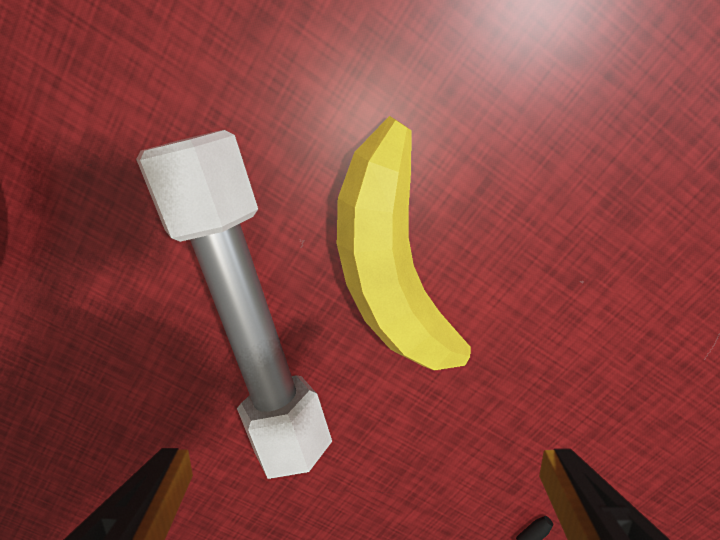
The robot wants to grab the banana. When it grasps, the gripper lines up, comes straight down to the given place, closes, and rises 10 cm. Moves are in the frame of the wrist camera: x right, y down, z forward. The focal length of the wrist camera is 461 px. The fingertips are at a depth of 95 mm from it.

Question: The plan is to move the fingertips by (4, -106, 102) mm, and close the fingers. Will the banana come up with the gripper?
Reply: No

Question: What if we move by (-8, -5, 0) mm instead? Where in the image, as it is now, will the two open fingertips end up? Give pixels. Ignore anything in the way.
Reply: (153, 437) and (502, 437)

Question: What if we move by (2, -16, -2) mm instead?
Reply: (196, 388) and (554, 388)

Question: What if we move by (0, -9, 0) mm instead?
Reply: (191, 416) and (540, 416)

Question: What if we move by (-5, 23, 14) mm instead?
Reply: (190, 532) and (494, 533)

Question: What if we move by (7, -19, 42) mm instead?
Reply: (266, 339) and (509, 339)

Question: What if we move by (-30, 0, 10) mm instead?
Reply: (74, 443) and (389, 443)

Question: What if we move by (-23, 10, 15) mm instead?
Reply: (118, 478) and (418, 479)
